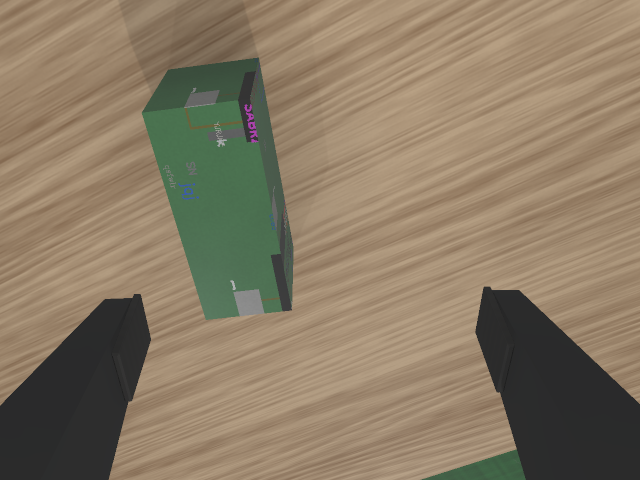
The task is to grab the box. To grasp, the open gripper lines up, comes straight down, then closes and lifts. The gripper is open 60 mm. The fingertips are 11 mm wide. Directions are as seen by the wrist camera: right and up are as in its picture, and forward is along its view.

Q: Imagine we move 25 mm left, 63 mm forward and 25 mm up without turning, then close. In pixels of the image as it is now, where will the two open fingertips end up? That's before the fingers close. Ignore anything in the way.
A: [122, 201] and [332, 197]

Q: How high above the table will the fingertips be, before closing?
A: 25 mm

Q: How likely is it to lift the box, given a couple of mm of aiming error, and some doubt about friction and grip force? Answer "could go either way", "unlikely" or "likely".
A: likely
